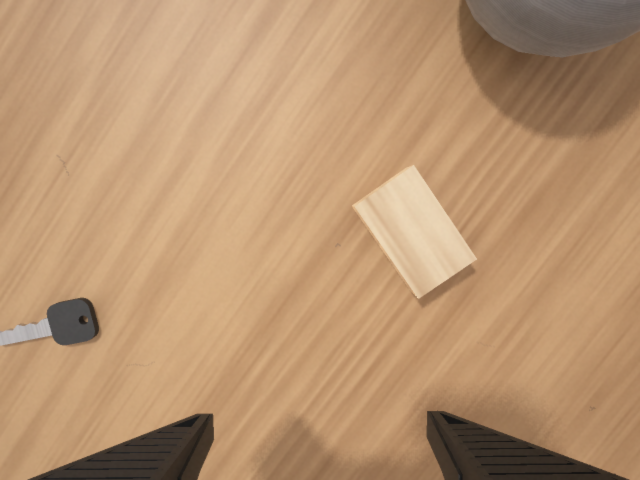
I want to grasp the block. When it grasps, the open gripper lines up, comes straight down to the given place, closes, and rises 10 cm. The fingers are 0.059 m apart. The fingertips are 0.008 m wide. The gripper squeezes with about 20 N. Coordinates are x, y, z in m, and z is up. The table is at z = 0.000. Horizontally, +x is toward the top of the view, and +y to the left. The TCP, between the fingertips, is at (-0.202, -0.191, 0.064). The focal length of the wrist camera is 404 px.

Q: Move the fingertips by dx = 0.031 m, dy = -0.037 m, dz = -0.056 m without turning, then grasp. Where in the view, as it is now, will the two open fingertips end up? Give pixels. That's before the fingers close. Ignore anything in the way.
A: (338, 277) and (484, 275)

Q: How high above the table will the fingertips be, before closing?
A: 0.008 m

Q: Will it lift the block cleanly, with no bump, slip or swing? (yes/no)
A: no
